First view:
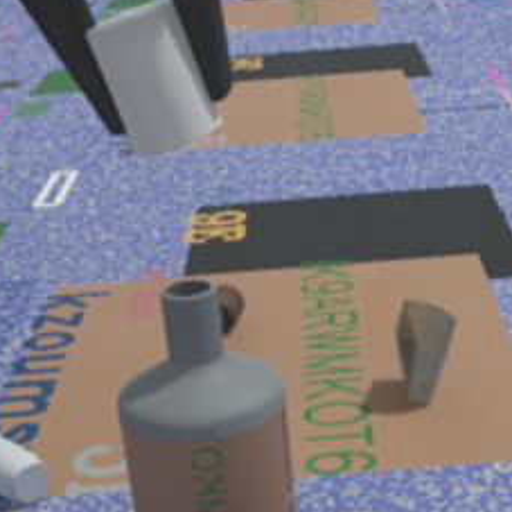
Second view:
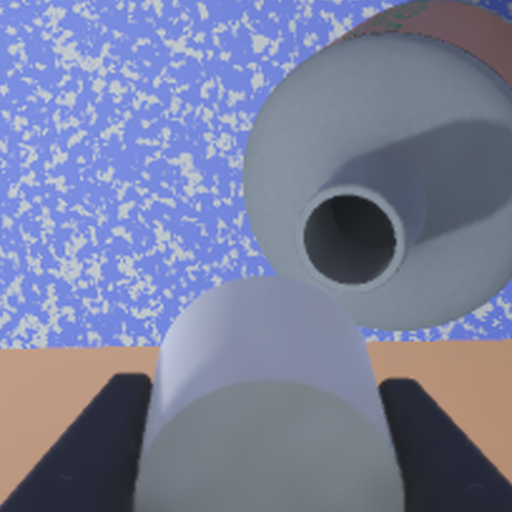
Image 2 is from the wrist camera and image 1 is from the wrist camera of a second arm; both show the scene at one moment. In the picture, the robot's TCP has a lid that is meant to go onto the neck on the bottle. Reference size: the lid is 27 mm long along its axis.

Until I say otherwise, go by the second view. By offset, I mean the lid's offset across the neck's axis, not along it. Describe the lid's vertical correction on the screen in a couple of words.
Move it up
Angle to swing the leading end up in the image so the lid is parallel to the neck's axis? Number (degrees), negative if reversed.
+1.5
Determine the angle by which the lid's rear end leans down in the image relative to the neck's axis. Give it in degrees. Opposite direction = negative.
-1.5
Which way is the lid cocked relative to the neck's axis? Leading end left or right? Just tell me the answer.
left
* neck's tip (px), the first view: (187, 288)
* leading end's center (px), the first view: (179, 138)
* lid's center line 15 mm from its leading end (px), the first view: (152, 70)
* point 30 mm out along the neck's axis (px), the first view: (170, 154)
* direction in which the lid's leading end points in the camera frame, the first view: [0.33, 0.85, 0.42]
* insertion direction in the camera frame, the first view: [0.07, 0.90, 0.44]
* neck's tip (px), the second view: (349, 240)
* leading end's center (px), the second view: (263, 377)
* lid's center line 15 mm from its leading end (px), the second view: (266, 442)
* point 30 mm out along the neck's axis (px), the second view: (284, 327)
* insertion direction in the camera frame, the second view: [0.29, -0.27, 0.92]
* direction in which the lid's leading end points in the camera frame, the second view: [0.02, -0.25, 0.97]
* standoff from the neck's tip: 32.2 mm
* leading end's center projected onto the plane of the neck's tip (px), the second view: (336, 275)
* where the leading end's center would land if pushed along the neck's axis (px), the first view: (197, 281)
